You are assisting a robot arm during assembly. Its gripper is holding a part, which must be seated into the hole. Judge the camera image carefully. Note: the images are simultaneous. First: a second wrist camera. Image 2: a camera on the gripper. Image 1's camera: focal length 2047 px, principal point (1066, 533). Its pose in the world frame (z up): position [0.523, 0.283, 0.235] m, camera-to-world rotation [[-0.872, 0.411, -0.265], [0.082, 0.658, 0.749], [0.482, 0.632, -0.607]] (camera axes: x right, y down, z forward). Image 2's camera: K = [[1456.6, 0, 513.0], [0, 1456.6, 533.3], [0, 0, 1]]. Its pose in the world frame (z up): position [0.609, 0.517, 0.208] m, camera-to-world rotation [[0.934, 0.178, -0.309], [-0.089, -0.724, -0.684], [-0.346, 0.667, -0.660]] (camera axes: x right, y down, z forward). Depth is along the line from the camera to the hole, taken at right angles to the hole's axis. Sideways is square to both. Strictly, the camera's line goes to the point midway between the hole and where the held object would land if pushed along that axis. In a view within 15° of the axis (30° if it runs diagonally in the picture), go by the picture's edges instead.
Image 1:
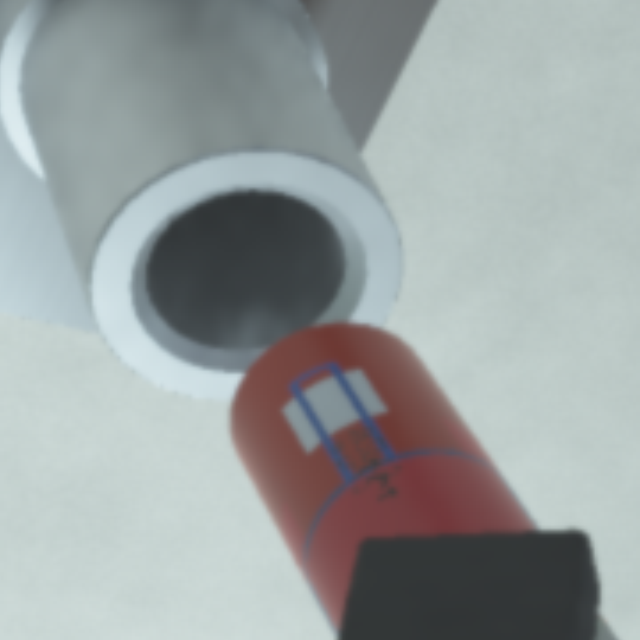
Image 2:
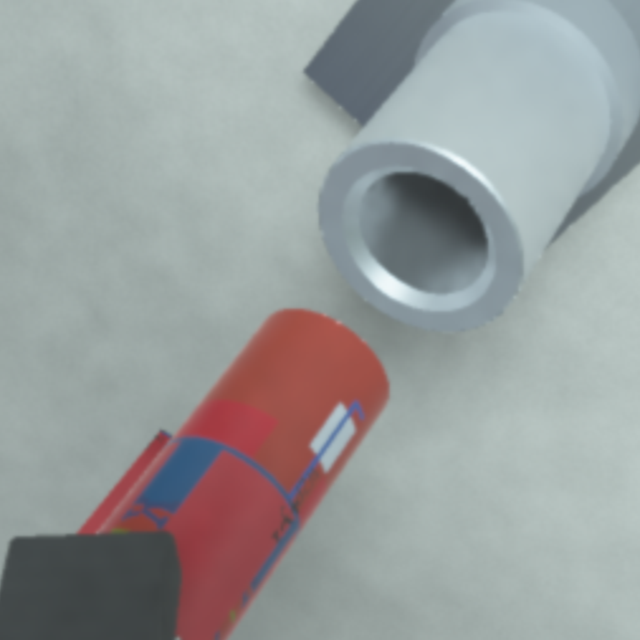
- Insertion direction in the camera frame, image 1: [-0.48, -0.63, 0.61]
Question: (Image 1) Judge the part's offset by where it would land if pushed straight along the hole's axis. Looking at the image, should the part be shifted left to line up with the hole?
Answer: Yes
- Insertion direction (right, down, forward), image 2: [0.35, -0.67, 0.66]
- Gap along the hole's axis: 25 mm
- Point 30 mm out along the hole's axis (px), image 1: (331, 465)
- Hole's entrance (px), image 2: (418, 241)
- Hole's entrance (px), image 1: (252, 281)
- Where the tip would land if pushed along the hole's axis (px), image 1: (264, 256)
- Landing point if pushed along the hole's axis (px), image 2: (406, 253)
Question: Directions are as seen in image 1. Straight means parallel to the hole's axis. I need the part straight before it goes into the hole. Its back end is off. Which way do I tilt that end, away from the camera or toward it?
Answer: Away from the camera.
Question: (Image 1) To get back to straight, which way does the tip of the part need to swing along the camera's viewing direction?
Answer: Toward the camera
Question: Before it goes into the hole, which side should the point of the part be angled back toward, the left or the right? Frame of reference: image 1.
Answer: It should be angled back toward the right.
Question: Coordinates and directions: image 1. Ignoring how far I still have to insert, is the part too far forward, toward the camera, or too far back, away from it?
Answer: It's too far forward.
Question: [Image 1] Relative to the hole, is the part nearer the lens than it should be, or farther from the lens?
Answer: Nearer
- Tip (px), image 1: (332, 409)
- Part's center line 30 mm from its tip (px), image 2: (198, 537)
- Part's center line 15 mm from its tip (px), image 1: (384, 493)
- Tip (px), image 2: (325, 363)
